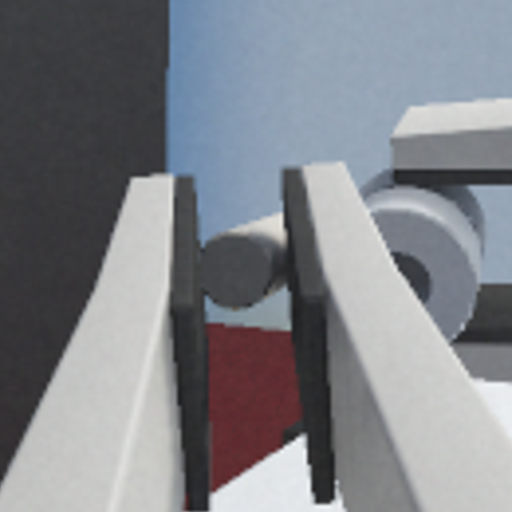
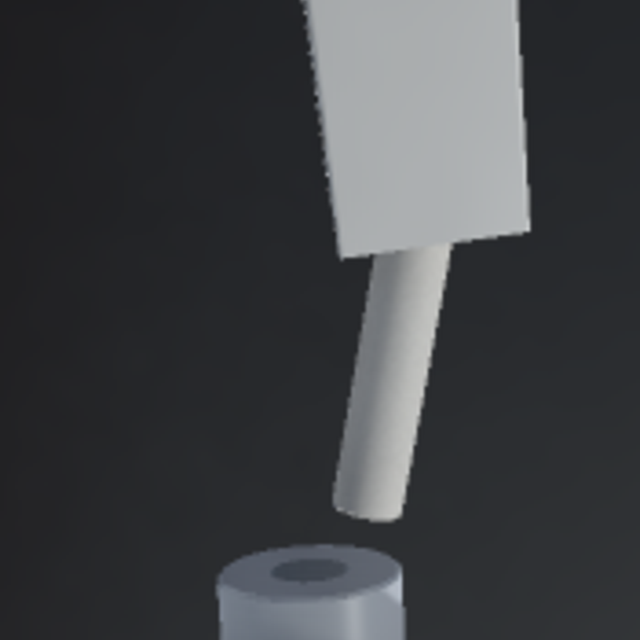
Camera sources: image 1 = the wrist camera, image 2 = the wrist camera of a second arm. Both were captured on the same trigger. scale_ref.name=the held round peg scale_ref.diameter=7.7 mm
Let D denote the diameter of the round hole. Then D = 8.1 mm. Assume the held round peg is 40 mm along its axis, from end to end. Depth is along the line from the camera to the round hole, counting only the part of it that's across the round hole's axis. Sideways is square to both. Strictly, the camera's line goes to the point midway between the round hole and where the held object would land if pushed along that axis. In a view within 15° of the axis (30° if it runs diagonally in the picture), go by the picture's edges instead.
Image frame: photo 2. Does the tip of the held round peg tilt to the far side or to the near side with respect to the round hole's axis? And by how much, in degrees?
0 degrees
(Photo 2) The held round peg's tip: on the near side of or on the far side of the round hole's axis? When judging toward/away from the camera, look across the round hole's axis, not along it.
far side
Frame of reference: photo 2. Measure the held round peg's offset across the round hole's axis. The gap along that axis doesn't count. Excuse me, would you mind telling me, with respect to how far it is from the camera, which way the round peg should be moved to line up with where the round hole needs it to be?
Nearer the camera
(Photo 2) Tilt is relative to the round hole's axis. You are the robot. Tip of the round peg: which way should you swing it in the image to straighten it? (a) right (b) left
a
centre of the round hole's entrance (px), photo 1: [398, 284]
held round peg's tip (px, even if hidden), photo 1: [300, 240]
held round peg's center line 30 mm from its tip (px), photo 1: [253, 261]
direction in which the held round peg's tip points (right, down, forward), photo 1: [0.18, 0.01, 0.98]
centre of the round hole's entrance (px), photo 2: [309, 570]
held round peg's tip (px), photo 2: [366, 510]
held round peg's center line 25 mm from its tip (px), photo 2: [407, 279]
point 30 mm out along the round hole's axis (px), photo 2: [293, 270]
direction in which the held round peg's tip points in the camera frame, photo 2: [-0.17, 0.93, 0.32]
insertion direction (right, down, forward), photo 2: [0.04, 0.95, 0.32]
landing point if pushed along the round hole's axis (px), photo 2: [367, 537]
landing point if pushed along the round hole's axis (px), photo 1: [305, 233]
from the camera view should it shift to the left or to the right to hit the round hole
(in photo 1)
to the right
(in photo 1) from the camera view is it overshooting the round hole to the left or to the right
to the left
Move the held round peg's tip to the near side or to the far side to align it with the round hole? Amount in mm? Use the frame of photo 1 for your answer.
far side, 1.0 mm
